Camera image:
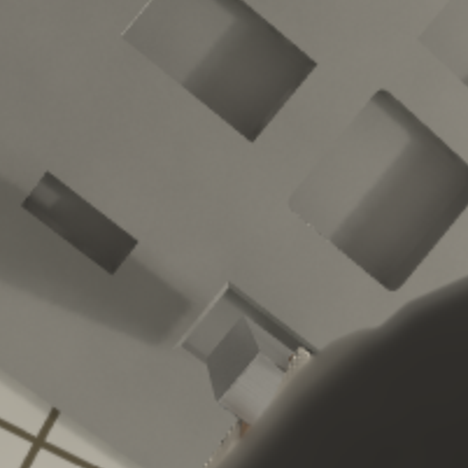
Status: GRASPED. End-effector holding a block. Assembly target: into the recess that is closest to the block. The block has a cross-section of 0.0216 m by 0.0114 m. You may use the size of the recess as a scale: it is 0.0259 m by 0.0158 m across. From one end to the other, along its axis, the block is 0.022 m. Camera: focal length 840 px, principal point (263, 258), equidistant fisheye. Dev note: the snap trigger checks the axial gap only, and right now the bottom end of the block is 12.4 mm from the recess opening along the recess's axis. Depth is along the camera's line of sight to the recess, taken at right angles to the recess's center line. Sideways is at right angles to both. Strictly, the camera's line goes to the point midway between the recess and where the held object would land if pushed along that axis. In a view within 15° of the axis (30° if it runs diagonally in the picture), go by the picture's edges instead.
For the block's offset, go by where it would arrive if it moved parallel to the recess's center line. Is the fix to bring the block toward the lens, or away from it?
Away from the lens, 1.1 mm.
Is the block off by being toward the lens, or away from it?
Toward the lens, 1.1 mm.
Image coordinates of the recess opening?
(253, 354)
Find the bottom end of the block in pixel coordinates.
(267, 368)
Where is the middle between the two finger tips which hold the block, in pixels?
(278, 390)
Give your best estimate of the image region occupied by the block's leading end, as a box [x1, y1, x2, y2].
[205, 313, 327, 420]
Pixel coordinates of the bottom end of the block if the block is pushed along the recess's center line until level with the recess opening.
(257, 347)
